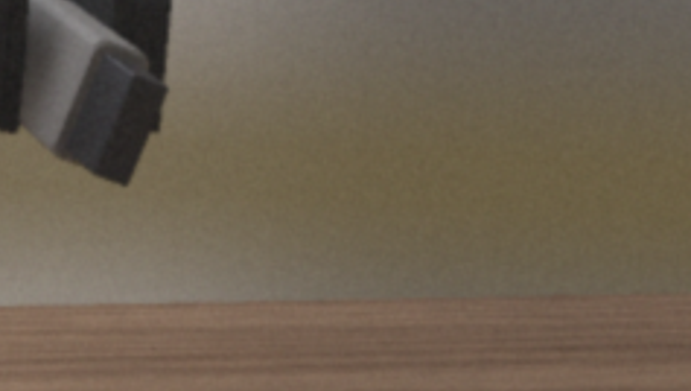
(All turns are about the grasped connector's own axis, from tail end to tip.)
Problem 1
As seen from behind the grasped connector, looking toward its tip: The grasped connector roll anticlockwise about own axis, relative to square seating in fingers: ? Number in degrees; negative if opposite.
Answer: +19

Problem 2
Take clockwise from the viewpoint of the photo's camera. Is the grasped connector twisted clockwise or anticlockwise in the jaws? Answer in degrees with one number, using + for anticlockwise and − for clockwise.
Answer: -19

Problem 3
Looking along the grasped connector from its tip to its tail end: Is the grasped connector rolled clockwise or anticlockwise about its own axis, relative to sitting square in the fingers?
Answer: Clockwise
